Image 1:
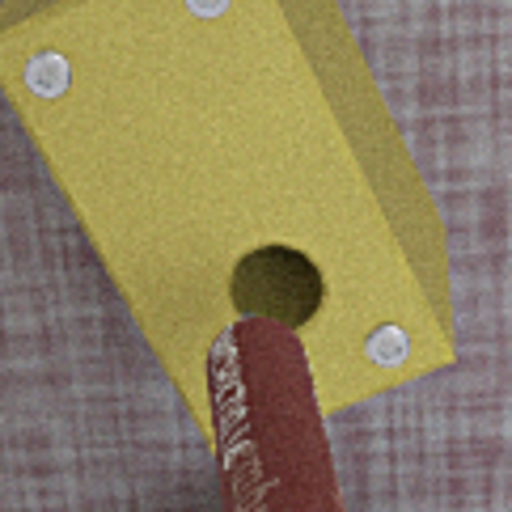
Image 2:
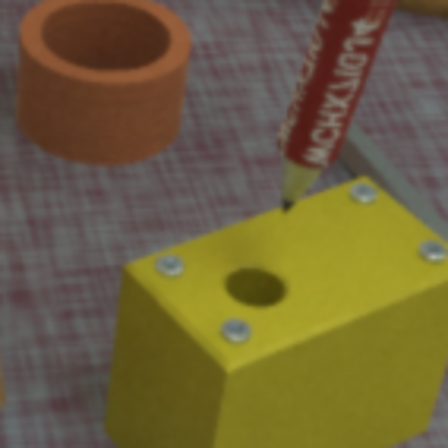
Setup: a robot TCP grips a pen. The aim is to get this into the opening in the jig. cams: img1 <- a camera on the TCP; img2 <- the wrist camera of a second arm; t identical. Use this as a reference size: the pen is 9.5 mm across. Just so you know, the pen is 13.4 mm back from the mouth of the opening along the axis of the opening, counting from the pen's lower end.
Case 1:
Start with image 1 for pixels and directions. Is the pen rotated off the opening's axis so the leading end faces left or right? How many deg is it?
6° left
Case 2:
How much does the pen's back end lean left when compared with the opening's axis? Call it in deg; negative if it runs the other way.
-6
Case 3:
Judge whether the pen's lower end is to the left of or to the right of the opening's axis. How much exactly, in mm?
2.6 mm left
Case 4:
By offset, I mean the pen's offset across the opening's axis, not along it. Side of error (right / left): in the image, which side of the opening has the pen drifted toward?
Left
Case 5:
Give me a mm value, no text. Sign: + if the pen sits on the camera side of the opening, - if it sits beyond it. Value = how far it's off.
2.9
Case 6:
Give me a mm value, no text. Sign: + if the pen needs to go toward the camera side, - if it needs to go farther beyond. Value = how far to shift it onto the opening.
-2.9
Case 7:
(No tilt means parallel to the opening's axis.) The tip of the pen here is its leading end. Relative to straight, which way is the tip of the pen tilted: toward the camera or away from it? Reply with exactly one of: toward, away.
away
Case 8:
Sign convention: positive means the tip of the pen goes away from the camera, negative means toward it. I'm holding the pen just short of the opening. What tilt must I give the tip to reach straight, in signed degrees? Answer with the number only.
-5
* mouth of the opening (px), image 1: (275, 292)
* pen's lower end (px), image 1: (247, 315)
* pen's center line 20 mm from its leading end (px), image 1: (261, 390)
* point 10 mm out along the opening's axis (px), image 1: (271, 331)
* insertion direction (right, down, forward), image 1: [0.06, -0.51, 0.86]
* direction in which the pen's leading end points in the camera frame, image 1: [-0.06, -0.44, 0.90]
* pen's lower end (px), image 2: (284, 211)
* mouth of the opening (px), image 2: (255, 284)
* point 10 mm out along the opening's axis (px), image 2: (264, 236)
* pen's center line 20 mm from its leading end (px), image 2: (318, 116)
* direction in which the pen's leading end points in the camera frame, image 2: [-0.14, 0.65, 0.75]
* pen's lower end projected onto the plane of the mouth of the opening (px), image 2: (272, 275)
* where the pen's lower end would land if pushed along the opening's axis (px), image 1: (254, 263)
